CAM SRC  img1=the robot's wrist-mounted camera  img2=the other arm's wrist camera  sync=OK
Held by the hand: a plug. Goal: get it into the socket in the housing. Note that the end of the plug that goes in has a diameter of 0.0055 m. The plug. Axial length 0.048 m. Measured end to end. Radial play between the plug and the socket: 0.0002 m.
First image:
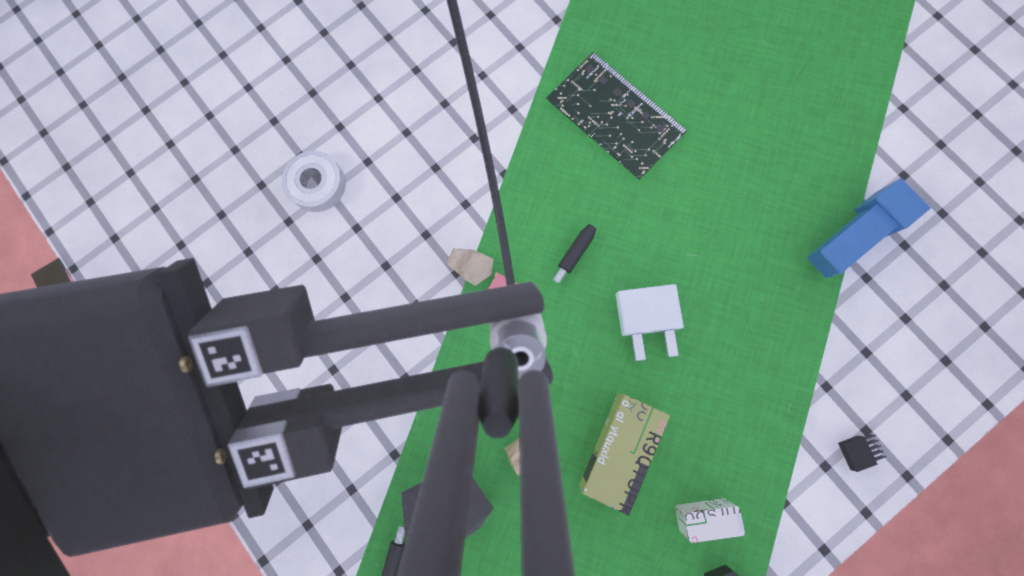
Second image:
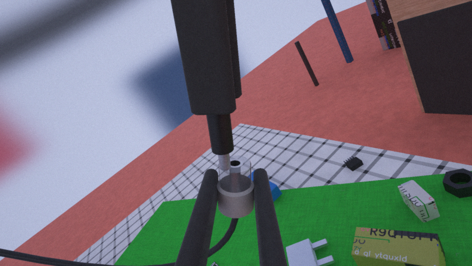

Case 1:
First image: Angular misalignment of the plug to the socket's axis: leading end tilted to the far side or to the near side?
far side

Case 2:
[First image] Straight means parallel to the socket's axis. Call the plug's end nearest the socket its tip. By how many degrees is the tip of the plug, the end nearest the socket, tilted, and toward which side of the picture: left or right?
2° to the right

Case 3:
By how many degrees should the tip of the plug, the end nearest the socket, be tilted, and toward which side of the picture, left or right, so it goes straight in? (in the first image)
2° to the left

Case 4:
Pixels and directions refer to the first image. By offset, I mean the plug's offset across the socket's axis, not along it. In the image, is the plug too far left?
Yes

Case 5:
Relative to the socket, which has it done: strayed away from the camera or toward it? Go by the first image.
toward

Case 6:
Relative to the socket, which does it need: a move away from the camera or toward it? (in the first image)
away
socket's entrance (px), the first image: (520, 358)
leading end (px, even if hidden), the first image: (501, 349)
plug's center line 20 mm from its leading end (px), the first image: (500, 375)
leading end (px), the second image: (225, 168)
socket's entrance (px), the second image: (234, 163)
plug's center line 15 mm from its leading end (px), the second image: (221, 141)
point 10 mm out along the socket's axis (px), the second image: (234, 145)
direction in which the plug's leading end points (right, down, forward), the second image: [0.09, 0.90, 0.43]
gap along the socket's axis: 0 mm
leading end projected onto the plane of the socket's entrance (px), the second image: (225, 169)
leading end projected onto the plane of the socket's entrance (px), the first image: (501, 349)
